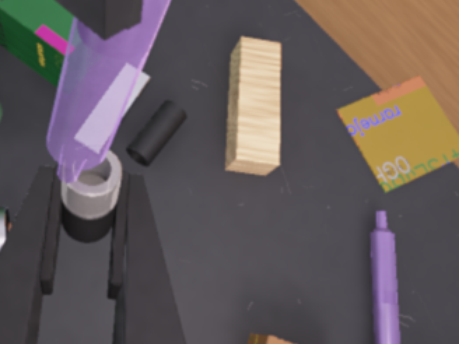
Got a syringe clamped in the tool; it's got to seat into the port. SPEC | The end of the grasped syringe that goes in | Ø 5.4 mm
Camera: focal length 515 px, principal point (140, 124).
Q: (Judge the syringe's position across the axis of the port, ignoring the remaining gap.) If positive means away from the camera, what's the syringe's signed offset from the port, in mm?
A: -2 mm

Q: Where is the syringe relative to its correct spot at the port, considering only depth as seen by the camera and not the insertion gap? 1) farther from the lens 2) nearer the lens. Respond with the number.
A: 2

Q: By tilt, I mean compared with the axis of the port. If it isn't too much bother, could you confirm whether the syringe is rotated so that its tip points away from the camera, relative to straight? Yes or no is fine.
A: Yes

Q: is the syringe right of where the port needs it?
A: no

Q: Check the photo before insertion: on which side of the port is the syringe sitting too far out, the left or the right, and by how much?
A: The left, 5 mm

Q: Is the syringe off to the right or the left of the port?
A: It's off to the left.

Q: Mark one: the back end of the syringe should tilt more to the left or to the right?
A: left
